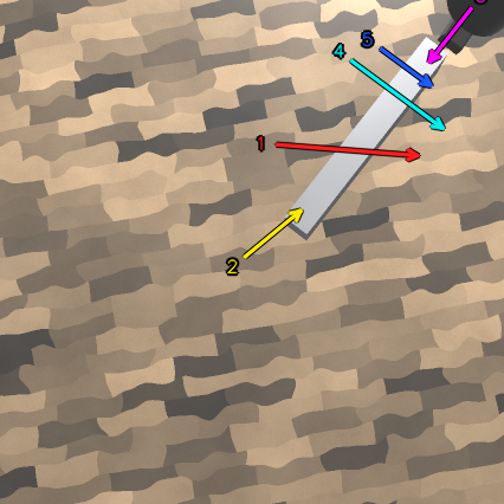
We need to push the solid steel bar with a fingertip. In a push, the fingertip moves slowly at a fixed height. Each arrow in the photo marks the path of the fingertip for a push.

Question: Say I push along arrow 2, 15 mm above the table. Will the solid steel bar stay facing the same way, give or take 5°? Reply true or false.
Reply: true
